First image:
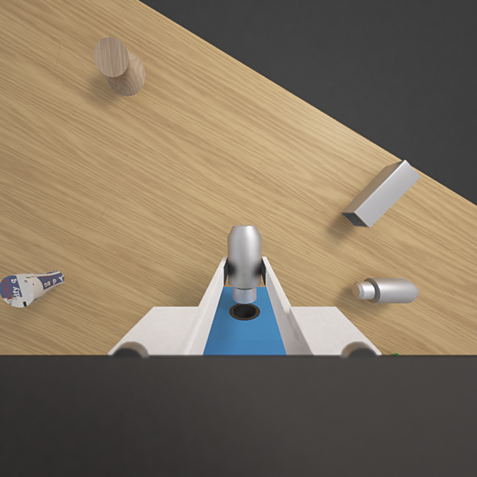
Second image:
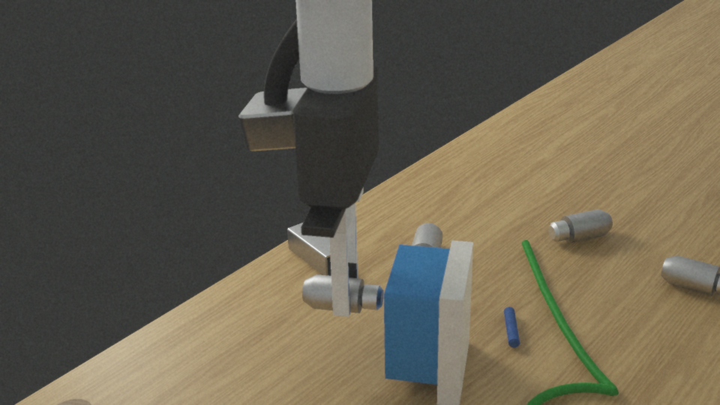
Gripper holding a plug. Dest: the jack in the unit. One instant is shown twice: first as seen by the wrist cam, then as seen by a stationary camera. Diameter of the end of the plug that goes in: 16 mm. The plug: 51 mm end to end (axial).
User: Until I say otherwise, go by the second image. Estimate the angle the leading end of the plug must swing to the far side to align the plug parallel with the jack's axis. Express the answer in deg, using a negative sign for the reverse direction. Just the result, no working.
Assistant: 0
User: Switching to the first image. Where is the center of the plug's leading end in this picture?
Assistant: [244, 300]
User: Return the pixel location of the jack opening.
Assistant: [244, 311]
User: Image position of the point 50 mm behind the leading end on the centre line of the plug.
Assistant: [244, 227]
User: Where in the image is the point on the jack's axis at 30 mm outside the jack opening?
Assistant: [244, 269]
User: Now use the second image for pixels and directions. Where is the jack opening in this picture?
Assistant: [393, 299]
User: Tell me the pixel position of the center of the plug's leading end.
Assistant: [382, 298]
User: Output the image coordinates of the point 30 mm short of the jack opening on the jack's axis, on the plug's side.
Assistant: [348, 294]
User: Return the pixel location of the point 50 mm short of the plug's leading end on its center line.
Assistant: [307, 290]
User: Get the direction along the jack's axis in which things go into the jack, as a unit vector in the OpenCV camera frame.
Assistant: [0.98, 0.08, -0.19]
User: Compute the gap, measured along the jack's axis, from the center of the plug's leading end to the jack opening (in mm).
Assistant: 7.4 mm
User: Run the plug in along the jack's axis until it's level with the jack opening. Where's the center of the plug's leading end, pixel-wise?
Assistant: [393, 299]
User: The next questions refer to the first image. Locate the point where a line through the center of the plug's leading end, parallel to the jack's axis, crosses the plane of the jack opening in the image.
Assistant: [244, 311]
